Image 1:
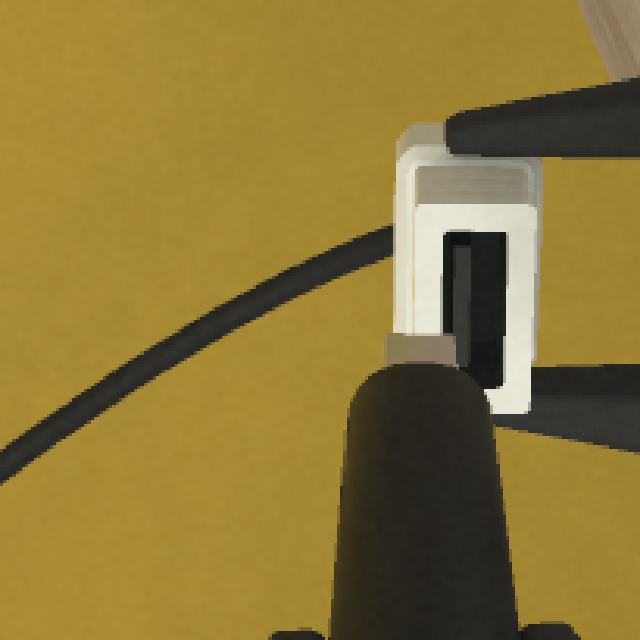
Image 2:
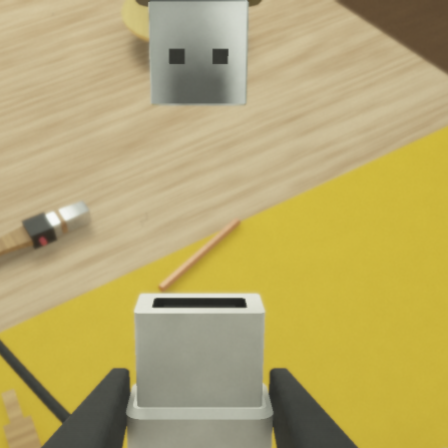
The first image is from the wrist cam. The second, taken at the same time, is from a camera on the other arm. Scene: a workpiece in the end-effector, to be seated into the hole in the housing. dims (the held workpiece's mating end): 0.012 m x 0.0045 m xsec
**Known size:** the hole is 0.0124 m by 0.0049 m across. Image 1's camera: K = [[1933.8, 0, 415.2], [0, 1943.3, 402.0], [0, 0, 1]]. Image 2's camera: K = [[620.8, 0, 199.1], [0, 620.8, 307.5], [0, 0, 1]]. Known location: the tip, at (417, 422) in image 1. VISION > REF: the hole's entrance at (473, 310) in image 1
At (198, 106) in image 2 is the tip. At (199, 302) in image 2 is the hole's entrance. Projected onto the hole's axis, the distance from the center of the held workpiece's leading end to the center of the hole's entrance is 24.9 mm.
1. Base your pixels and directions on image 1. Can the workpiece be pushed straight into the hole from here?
Not yet. Shift the workpiece 4.5 mm right. Then push it straight in.
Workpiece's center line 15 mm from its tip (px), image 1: (419, 512)
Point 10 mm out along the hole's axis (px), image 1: (478, 350)
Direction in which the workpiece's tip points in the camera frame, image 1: [-0.01, -0.33, 0.94]
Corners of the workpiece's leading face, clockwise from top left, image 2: (150, 105), (246, 105), (244, 106), (152, 106)
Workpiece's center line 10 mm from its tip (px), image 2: (198, 20)
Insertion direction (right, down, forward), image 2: [0.00, 0.96, 0.29]
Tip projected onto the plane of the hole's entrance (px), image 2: (198, 293)
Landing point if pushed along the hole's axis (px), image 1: (414, 311)
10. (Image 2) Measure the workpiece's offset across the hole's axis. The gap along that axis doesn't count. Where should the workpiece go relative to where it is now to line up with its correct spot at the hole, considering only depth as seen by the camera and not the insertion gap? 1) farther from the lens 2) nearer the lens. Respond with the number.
2
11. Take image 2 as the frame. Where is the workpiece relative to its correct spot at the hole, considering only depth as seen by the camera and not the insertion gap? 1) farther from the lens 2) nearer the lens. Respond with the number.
1
